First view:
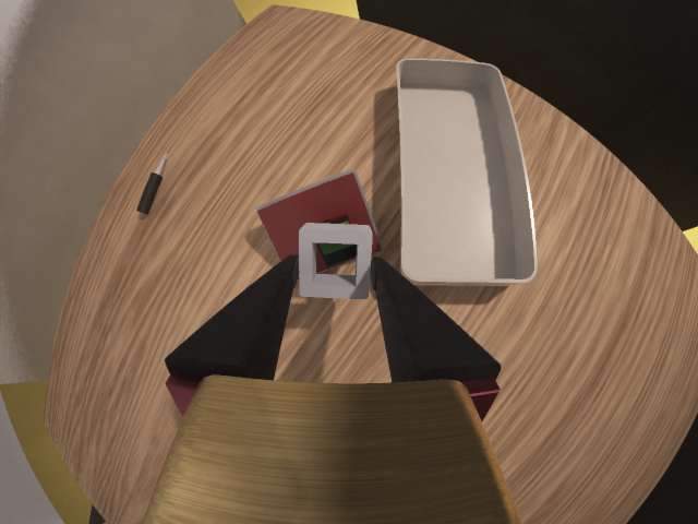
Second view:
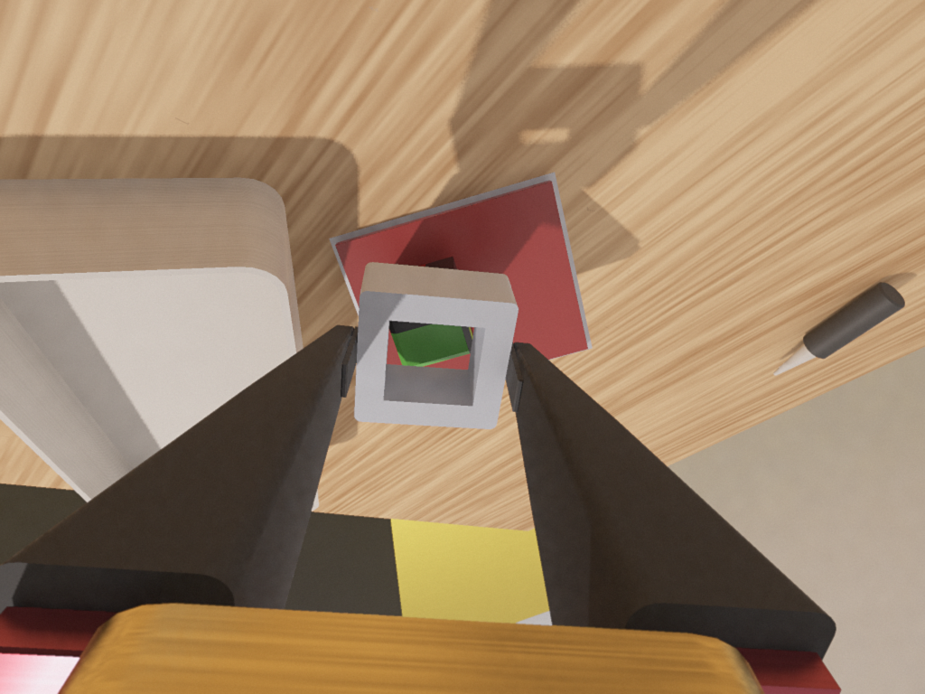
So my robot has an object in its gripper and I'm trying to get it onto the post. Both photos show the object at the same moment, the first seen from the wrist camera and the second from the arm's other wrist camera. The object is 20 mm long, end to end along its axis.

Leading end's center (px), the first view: (336, 255)
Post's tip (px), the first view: (337, 247)
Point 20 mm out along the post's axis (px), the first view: (337, 259)
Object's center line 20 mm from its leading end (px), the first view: (334, 265)
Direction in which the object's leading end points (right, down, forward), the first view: [0.00, -0.30, 0.95]
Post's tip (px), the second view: (429, 330)
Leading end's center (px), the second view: (431, 331)
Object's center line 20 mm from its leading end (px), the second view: (432, 364)
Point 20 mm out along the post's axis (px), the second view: (427, 356)
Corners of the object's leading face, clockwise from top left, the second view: (365, 261), (509, 274), (488, 392), (359, 383)
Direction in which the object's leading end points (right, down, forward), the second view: [-0.07, -0.50, 0.86]
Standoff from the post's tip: 7.2 mm
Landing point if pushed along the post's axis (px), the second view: (431, 322)
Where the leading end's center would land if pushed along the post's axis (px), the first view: (336, 251)
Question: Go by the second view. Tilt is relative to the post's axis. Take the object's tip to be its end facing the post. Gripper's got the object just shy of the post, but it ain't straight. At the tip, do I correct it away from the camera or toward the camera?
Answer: Away
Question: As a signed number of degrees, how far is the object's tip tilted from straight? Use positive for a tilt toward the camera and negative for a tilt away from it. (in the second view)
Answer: +6°
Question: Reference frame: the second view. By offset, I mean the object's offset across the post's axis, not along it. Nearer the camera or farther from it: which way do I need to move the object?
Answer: Farther from it.
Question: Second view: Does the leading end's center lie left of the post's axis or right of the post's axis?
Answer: Right
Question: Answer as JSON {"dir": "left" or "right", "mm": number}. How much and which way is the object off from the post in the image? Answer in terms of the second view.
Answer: {"dir": "right", "mm": 0.8}
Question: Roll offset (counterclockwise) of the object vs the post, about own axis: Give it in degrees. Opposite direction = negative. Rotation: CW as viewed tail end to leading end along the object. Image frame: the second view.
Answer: -23
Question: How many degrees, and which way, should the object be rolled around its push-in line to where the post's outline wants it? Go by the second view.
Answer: 23° counterclockwise.
